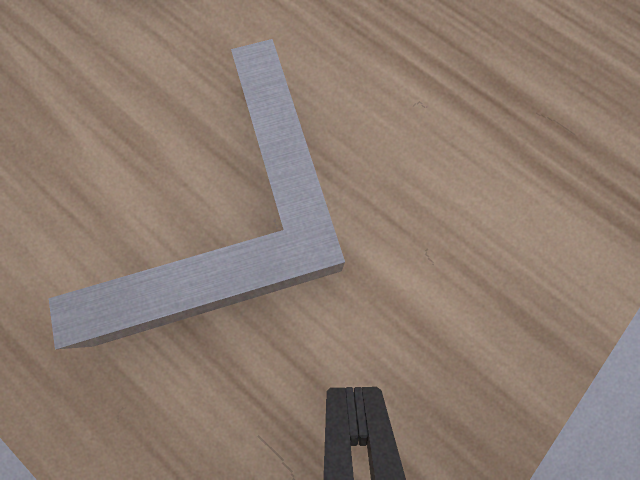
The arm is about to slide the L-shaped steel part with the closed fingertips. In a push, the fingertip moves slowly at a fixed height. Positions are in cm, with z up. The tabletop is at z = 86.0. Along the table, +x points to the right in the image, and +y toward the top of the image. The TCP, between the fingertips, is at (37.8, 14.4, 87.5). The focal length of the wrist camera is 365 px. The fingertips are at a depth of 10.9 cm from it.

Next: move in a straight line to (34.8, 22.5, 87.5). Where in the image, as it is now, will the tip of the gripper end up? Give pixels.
(261, 143)

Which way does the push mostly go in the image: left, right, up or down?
up

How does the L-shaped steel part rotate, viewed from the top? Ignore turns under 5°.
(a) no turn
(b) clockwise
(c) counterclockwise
c

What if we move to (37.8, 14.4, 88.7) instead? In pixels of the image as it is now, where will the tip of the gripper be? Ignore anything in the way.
(357, 398)
